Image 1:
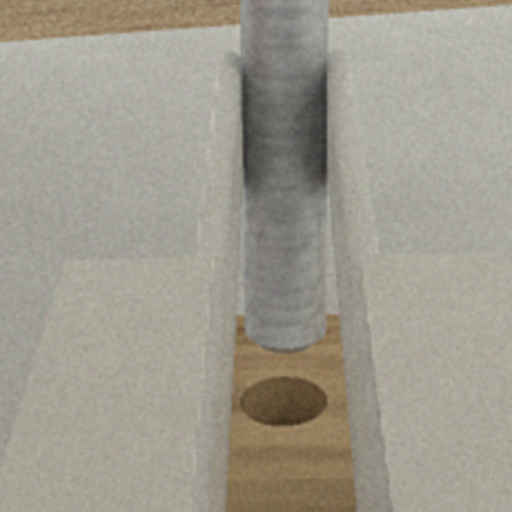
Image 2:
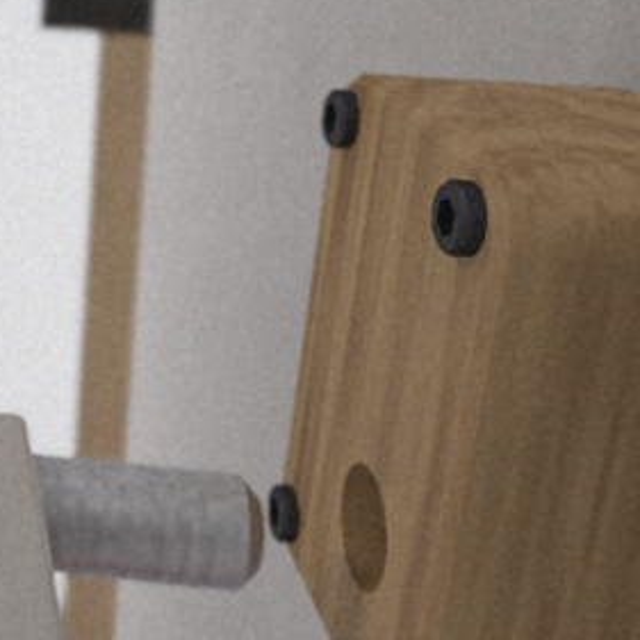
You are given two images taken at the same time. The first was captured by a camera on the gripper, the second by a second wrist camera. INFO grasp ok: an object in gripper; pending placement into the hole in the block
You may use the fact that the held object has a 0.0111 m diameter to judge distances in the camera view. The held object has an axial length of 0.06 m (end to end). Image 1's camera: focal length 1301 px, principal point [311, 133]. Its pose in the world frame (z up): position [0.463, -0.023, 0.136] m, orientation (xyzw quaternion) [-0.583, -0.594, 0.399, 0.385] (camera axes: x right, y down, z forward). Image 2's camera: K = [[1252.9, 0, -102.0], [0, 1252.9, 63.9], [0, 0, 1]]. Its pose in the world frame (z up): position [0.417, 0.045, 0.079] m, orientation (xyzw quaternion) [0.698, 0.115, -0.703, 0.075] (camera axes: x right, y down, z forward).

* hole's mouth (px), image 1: [283, 400]
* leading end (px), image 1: [285, 341]
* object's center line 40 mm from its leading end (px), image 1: [284, 62]
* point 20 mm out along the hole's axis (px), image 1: [281, 278]
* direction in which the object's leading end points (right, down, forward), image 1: [0.00, 0.95, 0.33]
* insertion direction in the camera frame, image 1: [0.01, 0.92, 0.39]
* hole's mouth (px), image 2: [362, 527]
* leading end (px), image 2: [255, 534]
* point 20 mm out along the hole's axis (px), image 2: [166, 515]
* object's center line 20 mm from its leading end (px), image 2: [54, 513]
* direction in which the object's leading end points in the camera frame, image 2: [0.99, 0.08, -0.06]
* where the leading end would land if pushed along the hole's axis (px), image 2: [373, 540]
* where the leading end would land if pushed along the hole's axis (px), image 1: [286, 412]

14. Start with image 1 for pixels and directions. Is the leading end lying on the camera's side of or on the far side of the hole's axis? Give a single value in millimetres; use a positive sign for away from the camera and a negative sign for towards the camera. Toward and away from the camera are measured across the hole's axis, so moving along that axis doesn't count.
-3

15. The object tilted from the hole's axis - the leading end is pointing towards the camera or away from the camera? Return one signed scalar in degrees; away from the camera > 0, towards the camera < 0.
-4

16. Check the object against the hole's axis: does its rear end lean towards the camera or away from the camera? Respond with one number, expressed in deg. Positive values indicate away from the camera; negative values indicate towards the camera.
4

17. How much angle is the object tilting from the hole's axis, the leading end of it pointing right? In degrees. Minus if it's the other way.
-1

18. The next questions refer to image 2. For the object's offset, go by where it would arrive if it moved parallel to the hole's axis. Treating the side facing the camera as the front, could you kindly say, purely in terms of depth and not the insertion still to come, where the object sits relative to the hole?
In front of it

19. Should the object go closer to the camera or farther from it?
Farther
